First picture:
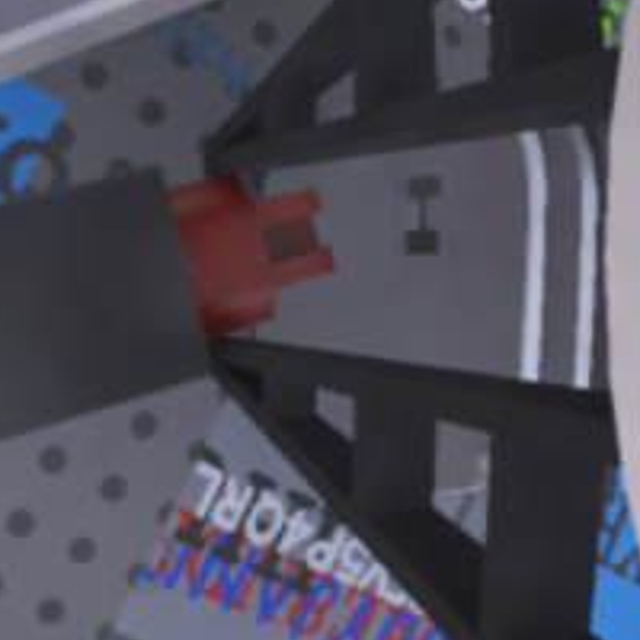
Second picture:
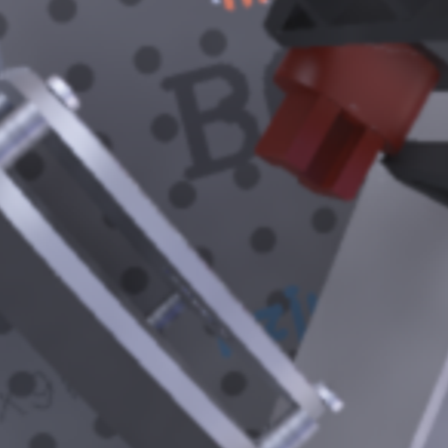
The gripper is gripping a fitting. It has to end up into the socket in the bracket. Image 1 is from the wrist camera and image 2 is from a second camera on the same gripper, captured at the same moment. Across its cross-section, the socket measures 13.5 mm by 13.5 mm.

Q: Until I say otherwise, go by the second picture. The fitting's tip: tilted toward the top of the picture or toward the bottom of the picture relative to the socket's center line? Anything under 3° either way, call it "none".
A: down

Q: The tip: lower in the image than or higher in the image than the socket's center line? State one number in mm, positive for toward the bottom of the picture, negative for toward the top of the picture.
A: -3.5

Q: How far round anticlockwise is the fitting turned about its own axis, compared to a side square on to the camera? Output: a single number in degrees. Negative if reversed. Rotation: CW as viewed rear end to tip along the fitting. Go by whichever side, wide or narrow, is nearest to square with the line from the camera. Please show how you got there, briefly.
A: Across its tip, its midline runs from [268, 156] to [330, 197]
Square to the camera, that would run from [265, 157] to [335, 197]
So it's rolled about 23° anticlockwise
=> 23

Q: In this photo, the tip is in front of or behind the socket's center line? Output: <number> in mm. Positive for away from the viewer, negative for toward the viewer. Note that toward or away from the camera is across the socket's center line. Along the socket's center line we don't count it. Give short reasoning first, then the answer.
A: The second picture: tip at [300, 177], socket at [210, 289]
The first picture: tip at [308, 230], socket at [415, 214]
Let g be the gap along the axis, d the offset away from the second picture's camera, and s the offset downward in the second picture
s ≈ -3.5 mm
In the second picture it looks 22.1 mm out along the axis: 1.0 g - 0.05 d = 22.1
In the first picture it looks 16.8 mm out along the axis: 0.81 g + 0.57 d - 0.14 s = 16.8
Solving: g = 22.0 mm, d = -2.6 mm
=> -2.6
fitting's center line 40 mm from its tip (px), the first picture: [70, 297]
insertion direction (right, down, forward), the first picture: [0.94, 0.05, 0.34]
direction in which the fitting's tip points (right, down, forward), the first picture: [0.92, -0.25, 0.29]
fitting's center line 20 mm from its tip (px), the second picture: [362, 70]
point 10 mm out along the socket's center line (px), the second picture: [257, 246]
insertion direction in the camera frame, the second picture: [-0.73, 0.65, -0.22]
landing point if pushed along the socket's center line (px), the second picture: [196, 272]
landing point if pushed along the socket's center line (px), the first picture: [420, 238]
